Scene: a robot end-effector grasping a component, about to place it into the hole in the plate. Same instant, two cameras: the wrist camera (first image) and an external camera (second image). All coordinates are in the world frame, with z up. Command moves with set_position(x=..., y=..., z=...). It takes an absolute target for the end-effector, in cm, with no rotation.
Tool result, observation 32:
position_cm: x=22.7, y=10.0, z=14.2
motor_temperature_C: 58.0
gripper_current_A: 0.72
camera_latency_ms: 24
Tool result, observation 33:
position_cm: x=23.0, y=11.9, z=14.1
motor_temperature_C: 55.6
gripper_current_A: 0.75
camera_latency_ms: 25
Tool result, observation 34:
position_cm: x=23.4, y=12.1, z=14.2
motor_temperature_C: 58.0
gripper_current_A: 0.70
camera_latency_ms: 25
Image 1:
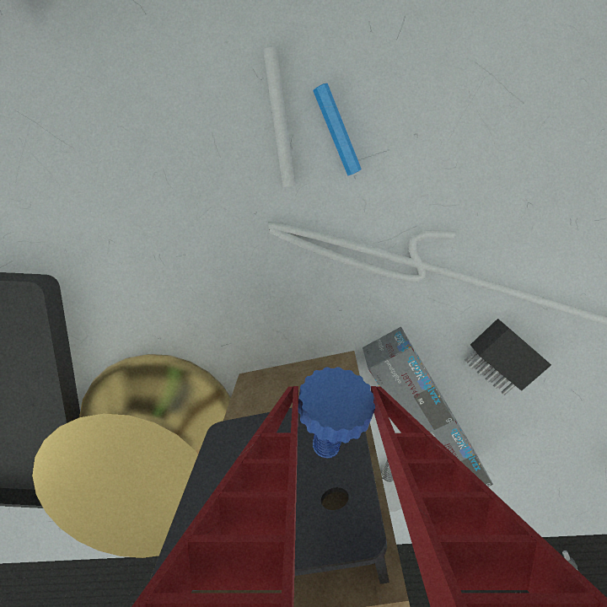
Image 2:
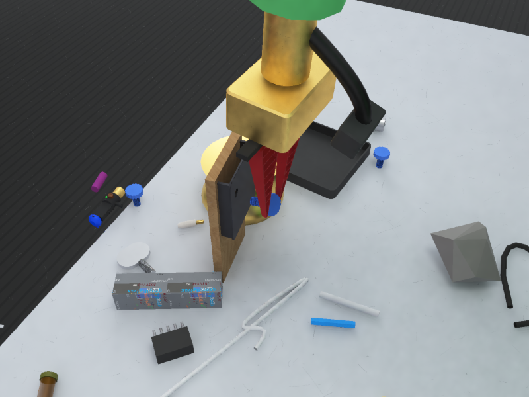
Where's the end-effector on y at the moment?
12.1 cm

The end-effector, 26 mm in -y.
set_position(x=23.4, y=9.5, z=14.2)
